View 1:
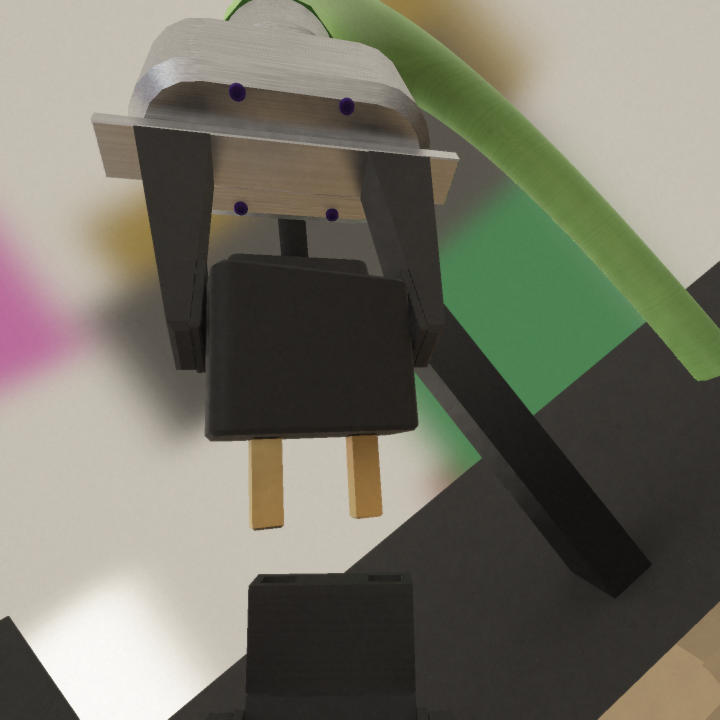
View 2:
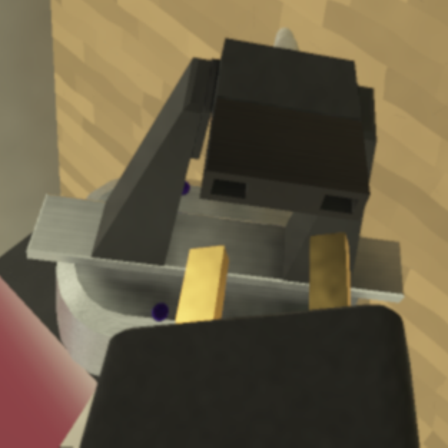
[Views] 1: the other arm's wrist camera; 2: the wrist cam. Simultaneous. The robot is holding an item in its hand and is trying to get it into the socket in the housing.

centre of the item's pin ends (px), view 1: (318, 522)
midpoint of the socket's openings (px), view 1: (332, 578)
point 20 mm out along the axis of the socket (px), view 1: (331, 479)
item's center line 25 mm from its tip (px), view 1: (314, 405)
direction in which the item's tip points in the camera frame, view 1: [0.06, 0.98, -0.21]
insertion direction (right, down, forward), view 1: [0.02, 0.99, -0.16]
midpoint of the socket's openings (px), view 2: (285, 196)
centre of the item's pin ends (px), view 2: (269, 245)
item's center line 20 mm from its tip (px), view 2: (260, 360)
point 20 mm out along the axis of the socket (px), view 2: (283, 296)
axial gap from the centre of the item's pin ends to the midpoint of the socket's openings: 11.2 mm
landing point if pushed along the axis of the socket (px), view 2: (271, 193)
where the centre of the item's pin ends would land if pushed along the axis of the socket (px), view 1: (318, 578)
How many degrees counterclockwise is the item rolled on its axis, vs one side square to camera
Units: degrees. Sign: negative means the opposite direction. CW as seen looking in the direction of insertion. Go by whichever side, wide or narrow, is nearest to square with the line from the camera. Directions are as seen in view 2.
+14
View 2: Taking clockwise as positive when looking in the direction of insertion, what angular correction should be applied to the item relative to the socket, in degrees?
24°
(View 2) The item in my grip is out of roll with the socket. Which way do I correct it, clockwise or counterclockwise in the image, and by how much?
Clockwise, by 24°.
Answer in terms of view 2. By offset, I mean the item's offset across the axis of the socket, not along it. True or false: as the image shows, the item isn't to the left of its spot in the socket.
False
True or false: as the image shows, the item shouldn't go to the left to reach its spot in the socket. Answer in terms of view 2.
True
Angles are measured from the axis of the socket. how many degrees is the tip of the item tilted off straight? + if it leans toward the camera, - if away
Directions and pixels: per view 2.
-3°
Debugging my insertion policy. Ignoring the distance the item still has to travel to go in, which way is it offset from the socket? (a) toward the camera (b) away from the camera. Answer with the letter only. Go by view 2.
a
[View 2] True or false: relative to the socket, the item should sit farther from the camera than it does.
True
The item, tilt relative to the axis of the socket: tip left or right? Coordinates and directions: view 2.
right
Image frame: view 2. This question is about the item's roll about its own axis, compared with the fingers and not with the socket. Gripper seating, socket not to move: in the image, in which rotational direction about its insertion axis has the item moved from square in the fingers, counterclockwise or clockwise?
Counterclockwise
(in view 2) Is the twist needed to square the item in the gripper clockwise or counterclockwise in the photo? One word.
clockwise
